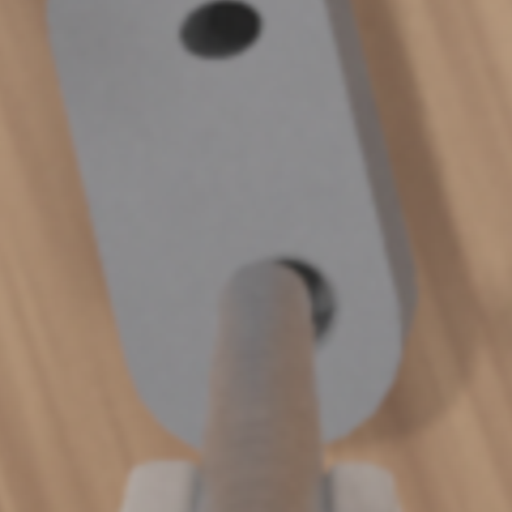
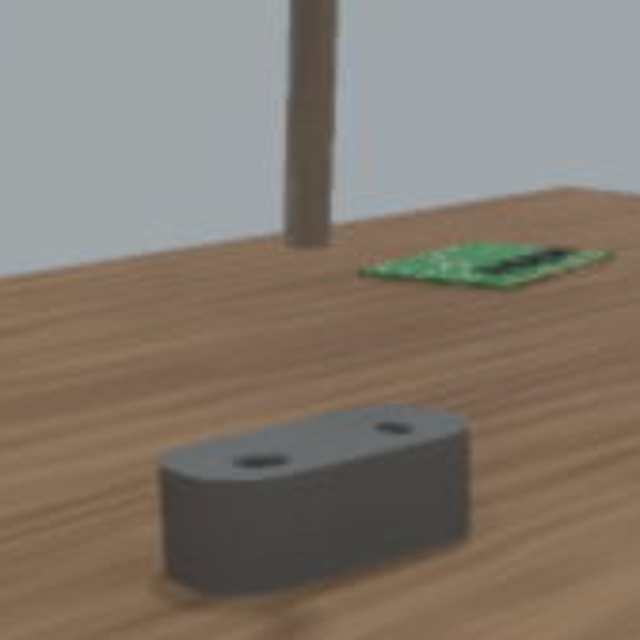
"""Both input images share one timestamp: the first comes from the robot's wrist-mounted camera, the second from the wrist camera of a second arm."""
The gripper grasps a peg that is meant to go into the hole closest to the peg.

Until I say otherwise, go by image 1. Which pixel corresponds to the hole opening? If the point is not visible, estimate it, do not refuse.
(287, 306)
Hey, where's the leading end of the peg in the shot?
(264, 307)
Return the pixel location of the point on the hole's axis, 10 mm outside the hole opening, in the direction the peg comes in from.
(273, 329)
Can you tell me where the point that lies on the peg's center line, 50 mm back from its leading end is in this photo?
(261, 483)
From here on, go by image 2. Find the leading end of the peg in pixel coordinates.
(306, 243)
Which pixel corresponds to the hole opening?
(261, 459)
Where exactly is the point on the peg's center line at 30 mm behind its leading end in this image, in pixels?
(312, 68)
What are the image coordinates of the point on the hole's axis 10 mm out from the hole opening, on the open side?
(258, 403)
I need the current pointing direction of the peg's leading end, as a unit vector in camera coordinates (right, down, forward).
[-0.09, 0.94, 0.34]
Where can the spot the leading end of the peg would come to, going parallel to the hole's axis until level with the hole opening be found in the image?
(314, 456)
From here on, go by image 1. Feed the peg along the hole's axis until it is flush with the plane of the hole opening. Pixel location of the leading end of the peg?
(319, 224)
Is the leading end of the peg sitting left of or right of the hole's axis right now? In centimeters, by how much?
Right, 0.34 cm
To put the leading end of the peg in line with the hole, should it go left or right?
Left
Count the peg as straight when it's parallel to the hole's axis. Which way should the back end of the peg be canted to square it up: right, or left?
It should be canted left.
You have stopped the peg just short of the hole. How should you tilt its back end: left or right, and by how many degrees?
Left, 9°
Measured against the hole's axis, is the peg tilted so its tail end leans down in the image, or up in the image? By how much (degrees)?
Up, 1°
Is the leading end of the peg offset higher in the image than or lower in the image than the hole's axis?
Higher
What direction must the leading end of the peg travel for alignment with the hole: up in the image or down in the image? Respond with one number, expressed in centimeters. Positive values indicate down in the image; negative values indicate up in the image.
+0.86
